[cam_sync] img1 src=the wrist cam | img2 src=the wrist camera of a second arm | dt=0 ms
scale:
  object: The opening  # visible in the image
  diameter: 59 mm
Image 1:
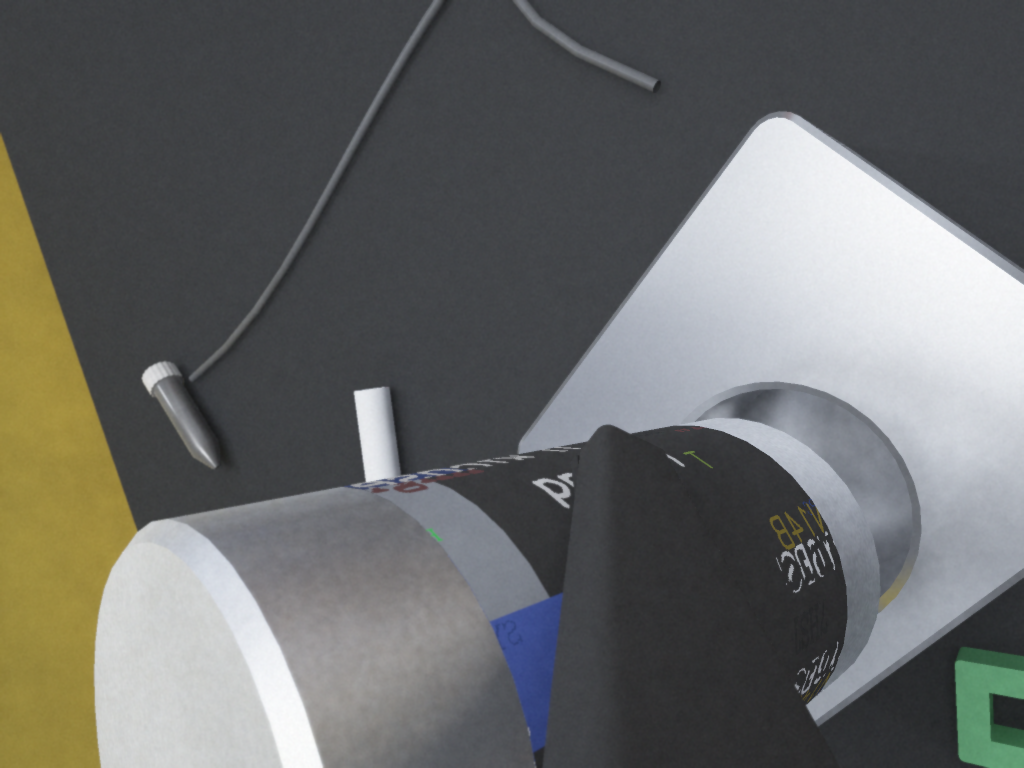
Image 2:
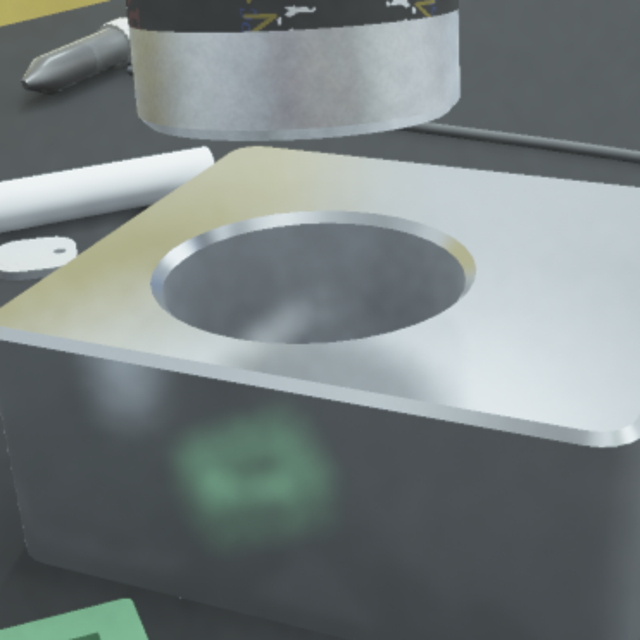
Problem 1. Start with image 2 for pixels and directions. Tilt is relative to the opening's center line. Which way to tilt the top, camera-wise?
Toward the camera.

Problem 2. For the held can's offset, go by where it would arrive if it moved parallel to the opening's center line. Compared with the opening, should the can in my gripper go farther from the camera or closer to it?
It should go farther from the camera.
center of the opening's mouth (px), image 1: (775,509)
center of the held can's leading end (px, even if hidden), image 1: (738,553)
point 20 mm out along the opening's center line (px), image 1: (747,530)
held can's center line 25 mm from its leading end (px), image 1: (672,583)
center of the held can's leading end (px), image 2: (299,114)
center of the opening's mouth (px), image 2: (313,270)
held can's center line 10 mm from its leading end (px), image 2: (296,57)
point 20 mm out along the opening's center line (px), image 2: (308,172)
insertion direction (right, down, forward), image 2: [0.03, 0.87, 0.50]
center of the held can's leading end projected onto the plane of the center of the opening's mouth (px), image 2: (308,275)
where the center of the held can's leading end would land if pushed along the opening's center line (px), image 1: (783,516)

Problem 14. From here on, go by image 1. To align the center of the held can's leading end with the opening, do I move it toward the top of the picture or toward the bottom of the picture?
up

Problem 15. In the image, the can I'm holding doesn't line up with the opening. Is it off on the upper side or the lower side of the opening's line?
lower
